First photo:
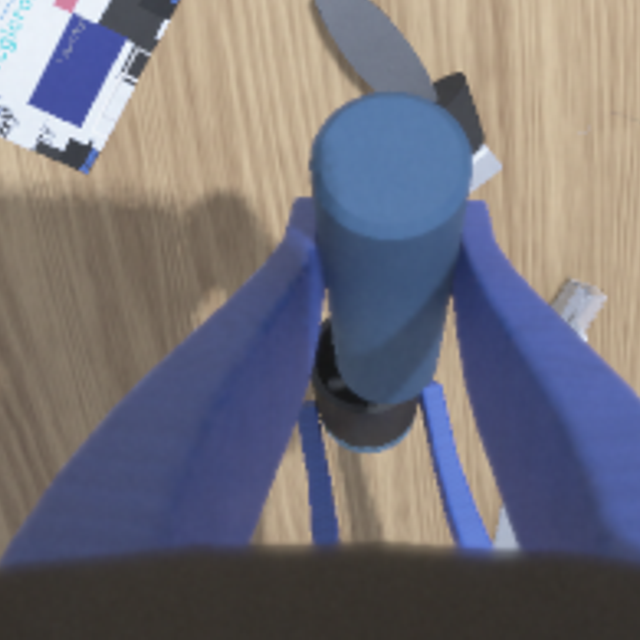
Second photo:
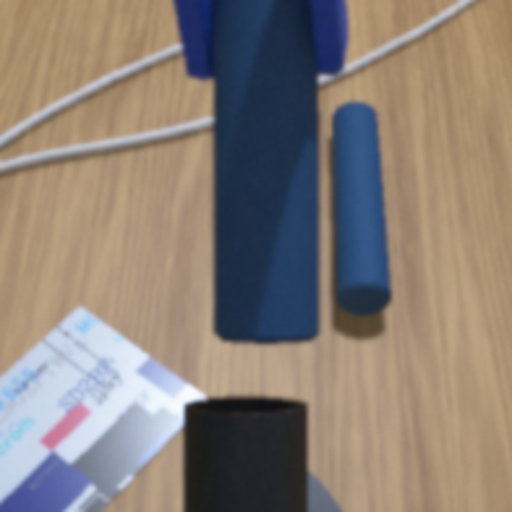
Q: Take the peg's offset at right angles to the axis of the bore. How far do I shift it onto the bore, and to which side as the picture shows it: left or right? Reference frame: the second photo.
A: 3.6 mm to the left
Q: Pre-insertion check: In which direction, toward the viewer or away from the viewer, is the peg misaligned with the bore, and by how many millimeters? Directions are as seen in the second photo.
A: Toward the viewer, 3.4 mm
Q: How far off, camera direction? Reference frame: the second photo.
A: 3.4 mm too close to the camera.
